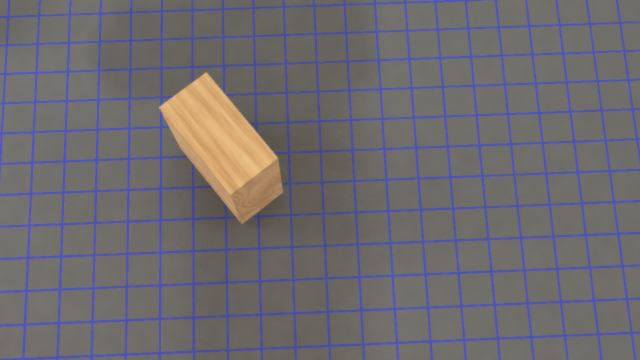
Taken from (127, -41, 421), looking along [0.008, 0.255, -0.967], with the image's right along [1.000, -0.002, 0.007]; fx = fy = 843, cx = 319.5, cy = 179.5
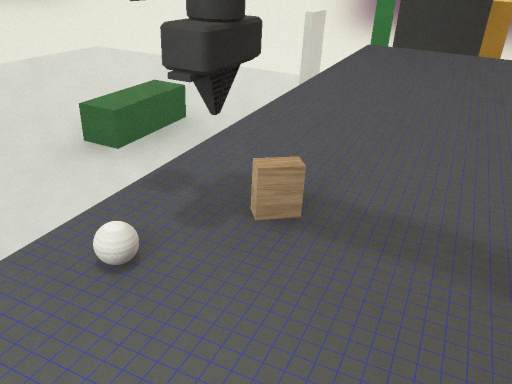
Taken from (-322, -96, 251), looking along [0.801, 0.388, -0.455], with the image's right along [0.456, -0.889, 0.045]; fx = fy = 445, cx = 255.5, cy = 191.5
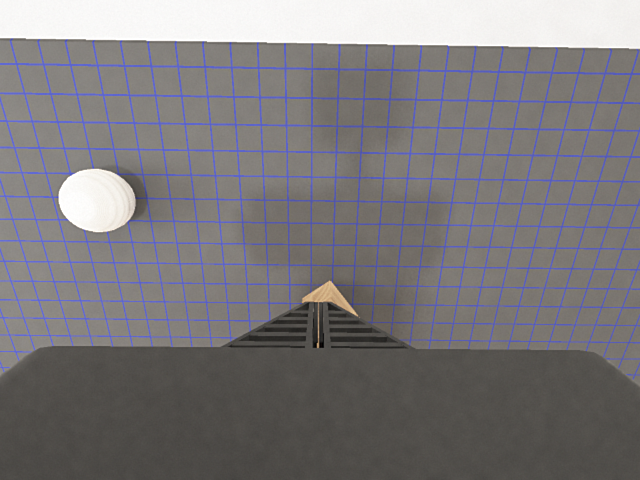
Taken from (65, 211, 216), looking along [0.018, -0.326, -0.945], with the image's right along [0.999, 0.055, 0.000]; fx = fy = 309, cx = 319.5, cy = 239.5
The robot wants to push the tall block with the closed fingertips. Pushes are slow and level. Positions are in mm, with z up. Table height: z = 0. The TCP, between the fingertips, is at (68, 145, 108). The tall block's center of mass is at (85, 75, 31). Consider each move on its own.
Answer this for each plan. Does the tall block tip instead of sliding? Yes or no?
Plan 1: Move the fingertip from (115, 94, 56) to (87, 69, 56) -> Yes
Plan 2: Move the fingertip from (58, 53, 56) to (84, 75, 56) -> Yes
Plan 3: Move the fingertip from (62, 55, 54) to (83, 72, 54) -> Yes
